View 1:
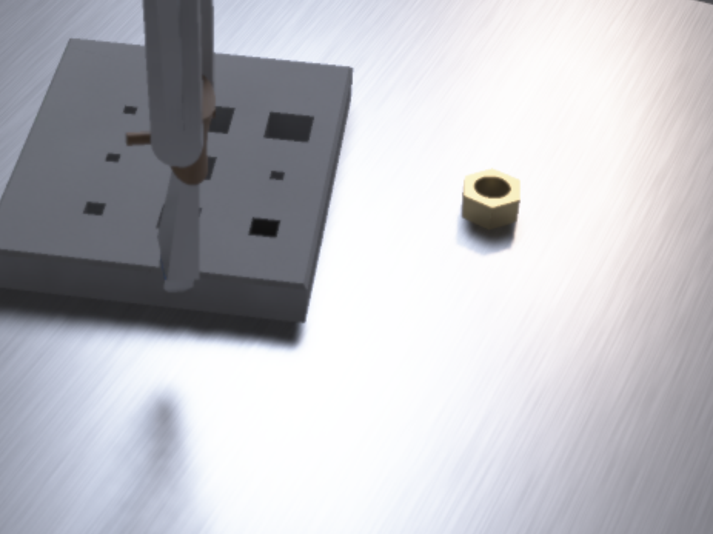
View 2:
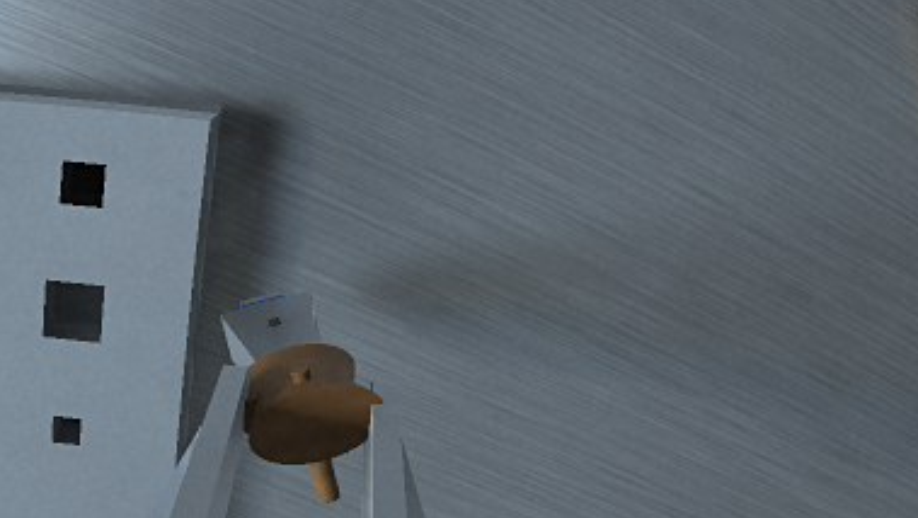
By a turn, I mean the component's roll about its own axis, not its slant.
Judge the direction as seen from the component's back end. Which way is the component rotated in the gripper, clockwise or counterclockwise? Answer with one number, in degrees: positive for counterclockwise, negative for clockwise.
+20
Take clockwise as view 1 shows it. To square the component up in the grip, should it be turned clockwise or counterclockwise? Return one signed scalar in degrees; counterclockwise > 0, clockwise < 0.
-20
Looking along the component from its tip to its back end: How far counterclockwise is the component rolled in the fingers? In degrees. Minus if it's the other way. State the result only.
-20
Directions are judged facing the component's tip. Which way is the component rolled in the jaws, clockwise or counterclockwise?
Clockwise
